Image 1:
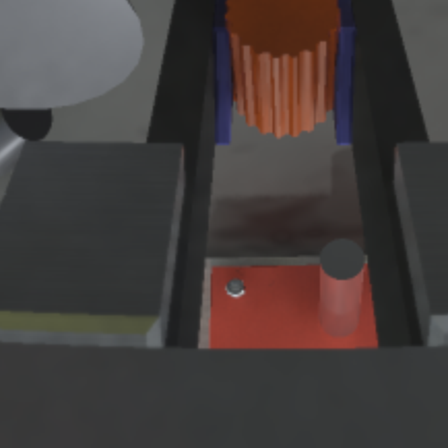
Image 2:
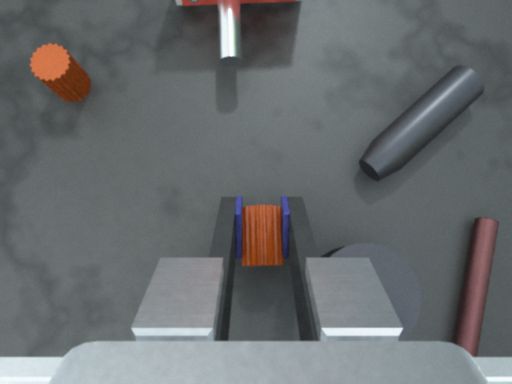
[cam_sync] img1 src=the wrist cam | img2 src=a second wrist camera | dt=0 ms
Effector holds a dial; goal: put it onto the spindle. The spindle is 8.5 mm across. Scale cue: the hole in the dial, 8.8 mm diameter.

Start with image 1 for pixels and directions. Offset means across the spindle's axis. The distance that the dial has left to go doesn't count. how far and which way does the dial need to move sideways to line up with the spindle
9 mm right

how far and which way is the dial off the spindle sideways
9 mm left

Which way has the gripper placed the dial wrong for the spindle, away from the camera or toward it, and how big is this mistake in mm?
Away from the camera, 2 mm.

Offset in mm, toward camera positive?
-2 mm
